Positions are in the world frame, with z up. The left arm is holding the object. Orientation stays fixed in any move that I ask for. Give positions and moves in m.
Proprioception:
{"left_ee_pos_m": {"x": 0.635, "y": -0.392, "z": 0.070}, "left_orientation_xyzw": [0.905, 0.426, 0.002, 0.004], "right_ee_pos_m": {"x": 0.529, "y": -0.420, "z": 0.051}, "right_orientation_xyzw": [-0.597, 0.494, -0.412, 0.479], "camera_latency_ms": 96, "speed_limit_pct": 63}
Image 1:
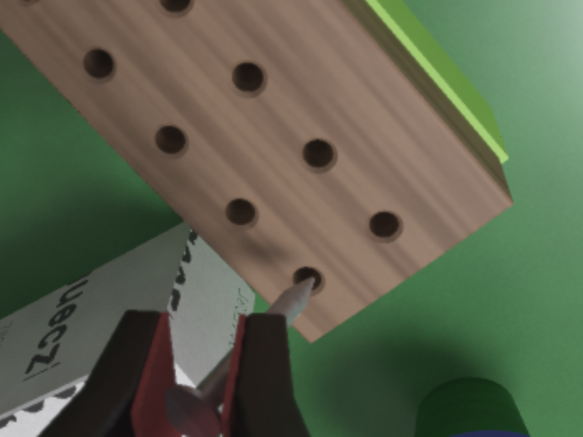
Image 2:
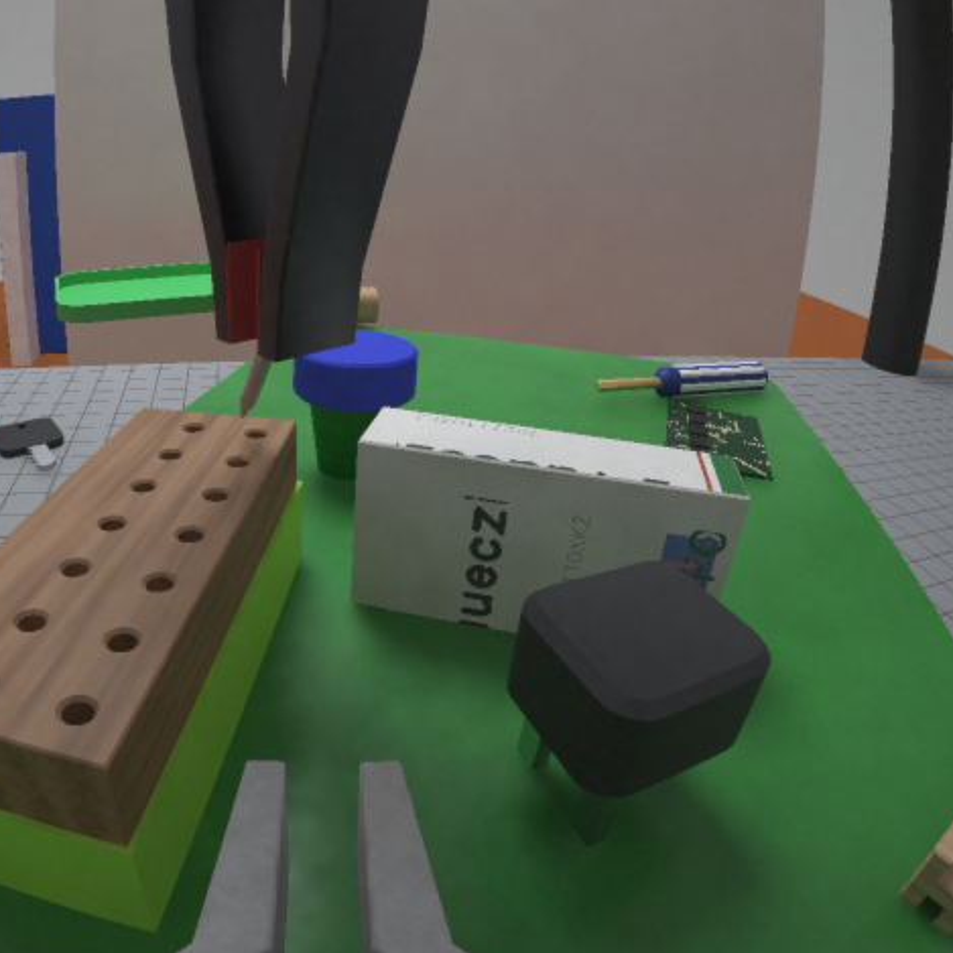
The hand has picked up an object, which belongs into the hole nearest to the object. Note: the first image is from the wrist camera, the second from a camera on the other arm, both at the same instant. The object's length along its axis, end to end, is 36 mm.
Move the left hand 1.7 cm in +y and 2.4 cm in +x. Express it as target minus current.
{"x": 0.024, "y": 0.017, "z": 0.000}
